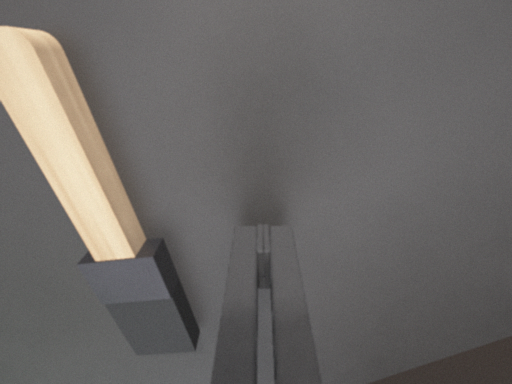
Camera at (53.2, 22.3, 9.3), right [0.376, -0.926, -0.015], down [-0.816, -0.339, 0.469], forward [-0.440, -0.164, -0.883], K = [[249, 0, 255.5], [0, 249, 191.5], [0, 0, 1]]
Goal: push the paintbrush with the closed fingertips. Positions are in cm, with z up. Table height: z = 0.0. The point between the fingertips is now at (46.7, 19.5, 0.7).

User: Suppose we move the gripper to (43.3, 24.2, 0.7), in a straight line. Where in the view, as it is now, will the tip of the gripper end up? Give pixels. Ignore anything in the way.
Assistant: (141, 264)

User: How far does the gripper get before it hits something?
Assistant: About 3.4 cm
